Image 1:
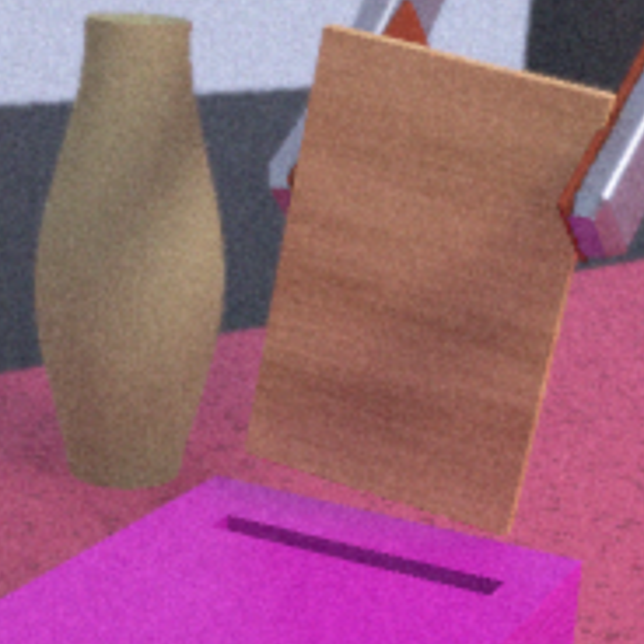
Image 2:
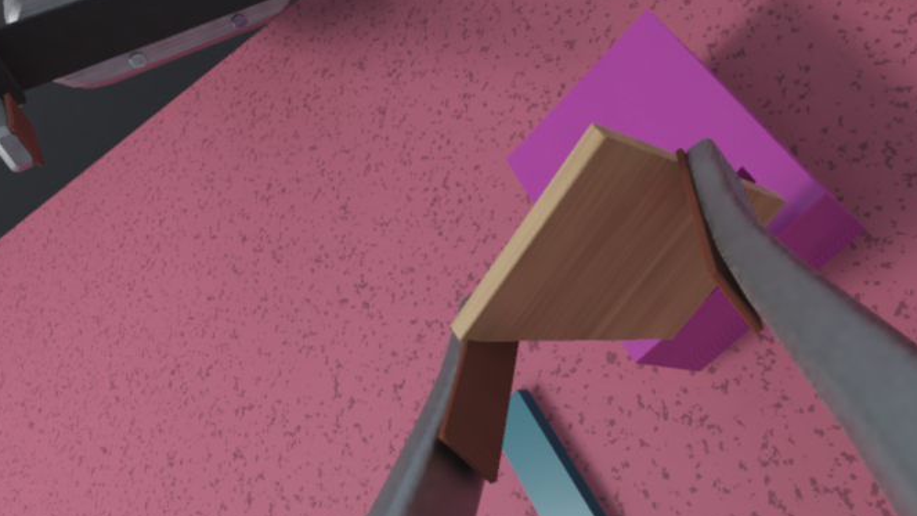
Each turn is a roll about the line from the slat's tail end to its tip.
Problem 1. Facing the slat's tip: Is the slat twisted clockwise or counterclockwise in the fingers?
Clockwise

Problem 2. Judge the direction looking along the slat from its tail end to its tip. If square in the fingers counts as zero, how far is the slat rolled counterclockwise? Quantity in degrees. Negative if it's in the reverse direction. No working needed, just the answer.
15

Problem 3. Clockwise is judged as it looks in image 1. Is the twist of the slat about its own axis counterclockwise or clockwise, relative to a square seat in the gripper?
Counterclockwise
